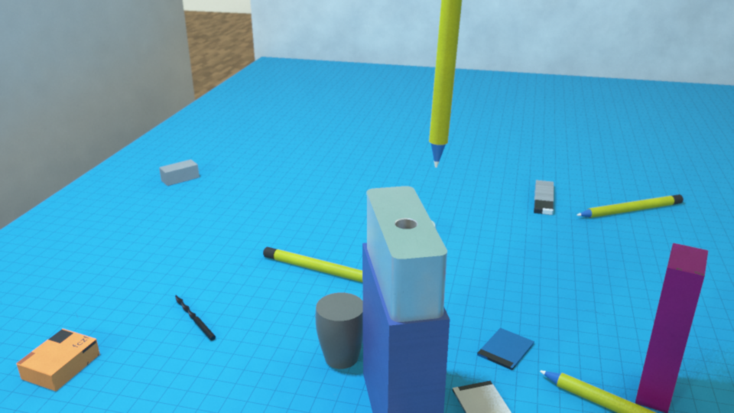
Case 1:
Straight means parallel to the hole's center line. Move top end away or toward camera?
toward

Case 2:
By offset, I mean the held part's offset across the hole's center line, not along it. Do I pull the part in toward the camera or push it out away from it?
Pull it in toward the camera, 5.3 mm.

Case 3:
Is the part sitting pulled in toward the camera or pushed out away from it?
Pushed out away from the camera, 5.3 mm.

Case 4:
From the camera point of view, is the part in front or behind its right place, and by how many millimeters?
Behind, 5.3 mm

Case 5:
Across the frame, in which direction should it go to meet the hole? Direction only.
left

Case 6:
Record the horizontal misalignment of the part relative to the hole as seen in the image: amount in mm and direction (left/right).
12.7 mm right

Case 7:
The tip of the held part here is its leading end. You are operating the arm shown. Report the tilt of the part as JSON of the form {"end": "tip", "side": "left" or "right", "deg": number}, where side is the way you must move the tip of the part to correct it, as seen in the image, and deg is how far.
{"end": "tip", "side": "right", "deg": 2}
